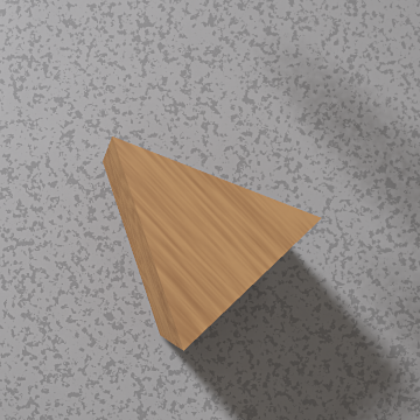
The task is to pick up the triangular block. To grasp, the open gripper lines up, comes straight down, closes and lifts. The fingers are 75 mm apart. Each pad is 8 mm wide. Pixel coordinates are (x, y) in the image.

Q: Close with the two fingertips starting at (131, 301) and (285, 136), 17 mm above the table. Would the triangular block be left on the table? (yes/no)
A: no
